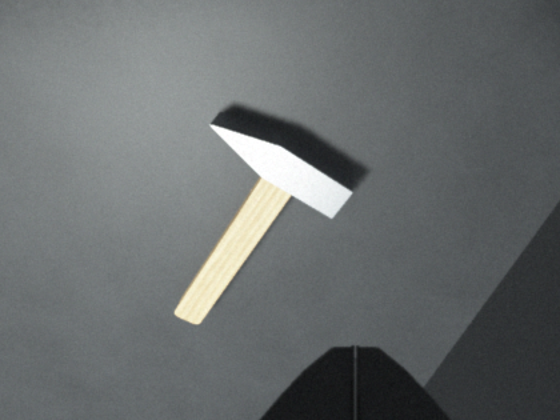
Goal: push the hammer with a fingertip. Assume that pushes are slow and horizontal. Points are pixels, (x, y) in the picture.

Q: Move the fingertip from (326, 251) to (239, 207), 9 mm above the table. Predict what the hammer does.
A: It slides, and turns clockwise by about 30° (seen from above).
